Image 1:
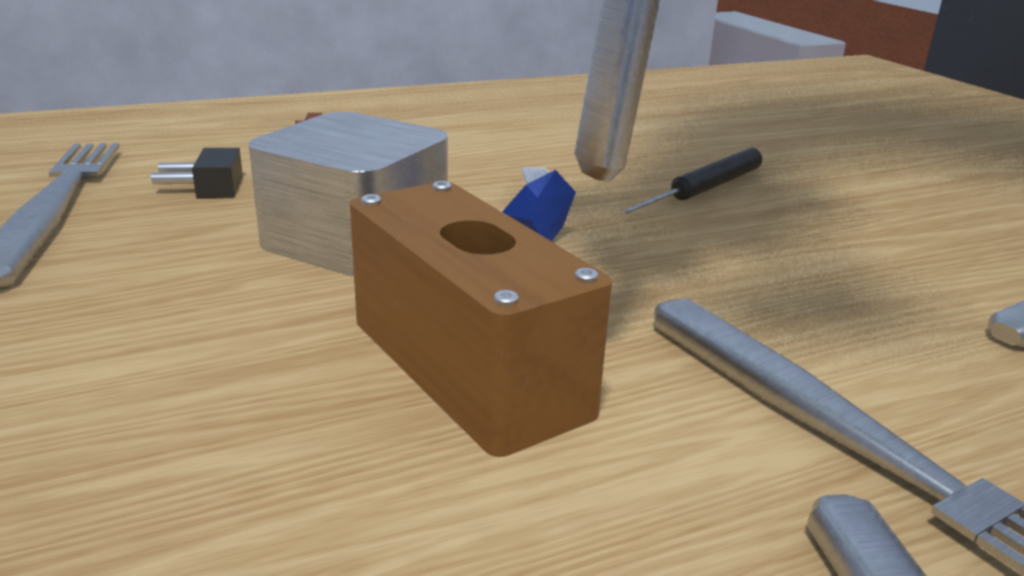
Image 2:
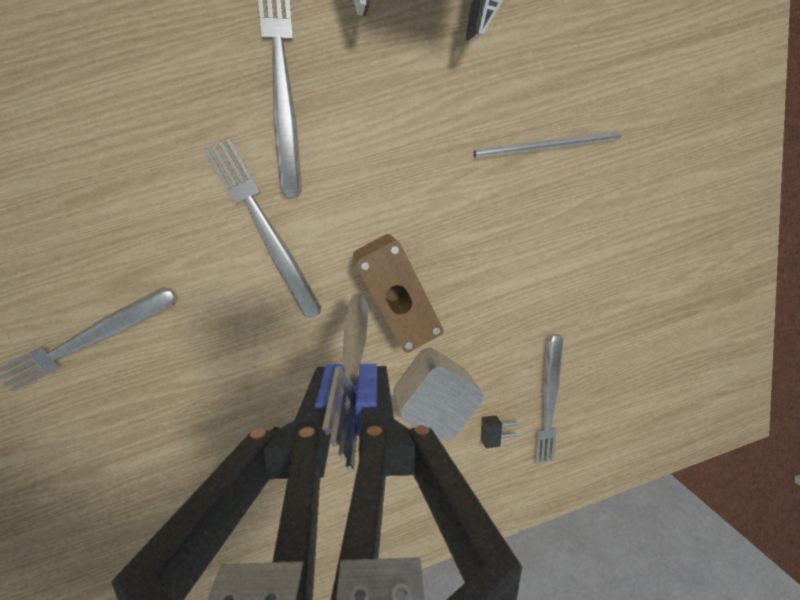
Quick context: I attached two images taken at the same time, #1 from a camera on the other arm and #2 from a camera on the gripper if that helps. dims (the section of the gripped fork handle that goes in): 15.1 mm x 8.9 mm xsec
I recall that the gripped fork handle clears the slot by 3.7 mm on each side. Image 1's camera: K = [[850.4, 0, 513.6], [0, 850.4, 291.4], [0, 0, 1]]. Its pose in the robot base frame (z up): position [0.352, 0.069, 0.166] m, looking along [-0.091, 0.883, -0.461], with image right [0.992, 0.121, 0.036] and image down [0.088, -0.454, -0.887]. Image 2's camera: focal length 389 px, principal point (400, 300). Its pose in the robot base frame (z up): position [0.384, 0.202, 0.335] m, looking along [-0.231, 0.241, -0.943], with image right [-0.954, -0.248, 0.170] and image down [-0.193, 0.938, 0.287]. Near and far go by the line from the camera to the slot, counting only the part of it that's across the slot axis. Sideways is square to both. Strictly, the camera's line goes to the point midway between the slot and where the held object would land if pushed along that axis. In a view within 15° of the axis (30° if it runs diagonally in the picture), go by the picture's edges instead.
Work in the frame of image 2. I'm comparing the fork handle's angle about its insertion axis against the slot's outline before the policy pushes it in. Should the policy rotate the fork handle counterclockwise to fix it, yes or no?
Yes.
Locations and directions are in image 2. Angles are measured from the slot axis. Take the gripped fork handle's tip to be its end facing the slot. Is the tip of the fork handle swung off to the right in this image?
Yes.
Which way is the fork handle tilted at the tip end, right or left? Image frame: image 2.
Right
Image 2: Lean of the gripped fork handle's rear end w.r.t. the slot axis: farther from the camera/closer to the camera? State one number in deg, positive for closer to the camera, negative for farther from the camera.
-0.3
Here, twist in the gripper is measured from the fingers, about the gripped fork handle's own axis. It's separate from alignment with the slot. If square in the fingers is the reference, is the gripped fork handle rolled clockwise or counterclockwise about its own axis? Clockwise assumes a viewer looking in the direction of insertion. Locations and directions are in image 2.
Counterclockwise
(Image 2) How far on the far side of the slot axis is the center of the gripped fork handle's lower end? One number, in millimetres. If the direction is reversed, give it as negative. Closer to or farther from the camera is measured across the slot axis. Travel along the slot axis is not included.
-15.4
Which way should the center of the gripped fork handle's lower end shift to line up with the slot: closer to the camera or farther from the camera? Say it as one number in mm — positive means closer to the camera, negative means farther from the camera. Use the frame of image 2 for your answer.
-15.4
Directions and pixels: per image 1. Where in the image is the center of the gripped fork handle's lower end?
(596, 175)
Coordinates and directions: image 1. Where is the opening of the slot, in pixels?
(477, 236)
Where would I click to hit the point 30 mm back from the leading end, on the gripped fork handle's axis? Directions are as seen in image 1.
(620, 51)
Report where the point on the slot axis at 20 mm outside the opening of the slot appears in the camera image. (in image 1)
(478, 162)
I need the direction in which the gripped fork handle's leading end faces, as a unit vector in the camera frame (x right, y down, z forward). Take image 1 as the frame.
[-0.15, 0.91, 0.39]
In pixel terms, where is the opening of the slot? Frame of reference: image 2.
(399, 300)
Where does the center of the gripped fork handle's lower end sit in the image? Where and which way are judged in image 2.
(359, 302)
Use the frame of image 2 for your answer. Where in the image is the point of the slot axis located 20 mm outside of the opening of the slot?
(404, 308)
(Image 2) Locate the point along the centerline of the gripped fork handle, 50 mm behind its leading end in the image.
(355, 335)
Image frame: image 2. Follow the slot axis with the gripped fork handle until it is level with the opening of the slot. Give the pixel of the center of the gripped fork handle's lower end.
(358, 294)
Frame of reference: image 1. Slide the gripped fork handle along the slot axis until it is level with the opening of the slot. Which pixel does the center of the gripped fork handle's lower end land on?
(590, 243)
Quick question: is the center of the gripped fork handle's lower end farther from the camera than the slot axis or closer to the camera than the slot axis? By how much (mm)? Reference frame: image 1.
Closer, 0.4 mm
